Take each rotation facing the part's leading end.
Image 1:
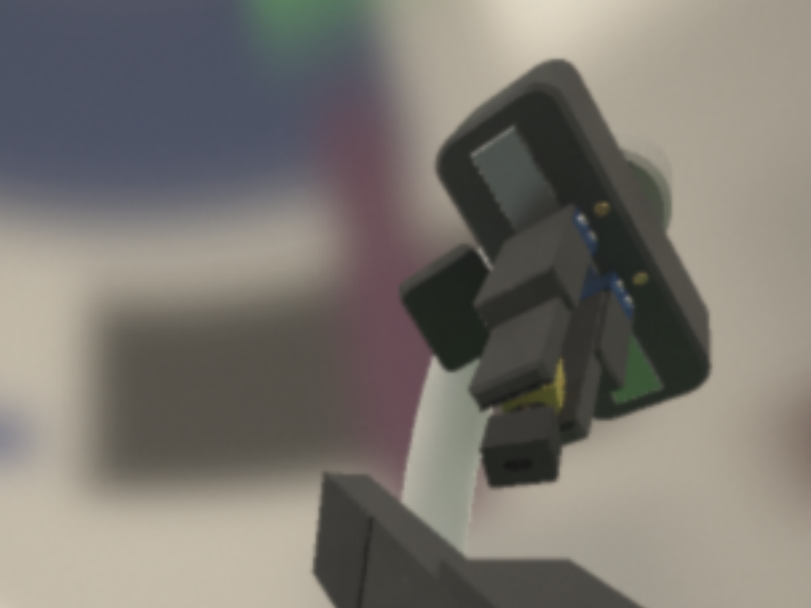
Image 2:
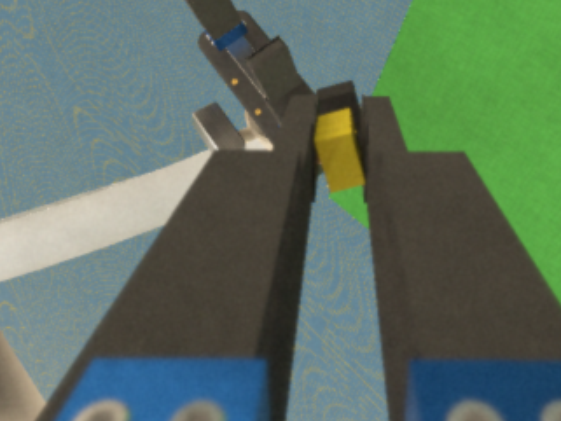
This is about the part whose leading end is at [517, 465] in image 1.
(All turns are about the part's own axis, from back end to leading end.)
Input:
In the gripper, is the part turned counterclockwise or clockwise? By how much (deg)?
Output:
clockwise, 15.9 degrees

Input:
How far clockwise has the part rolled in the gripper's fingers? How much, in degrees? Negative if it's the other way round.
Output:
15.9
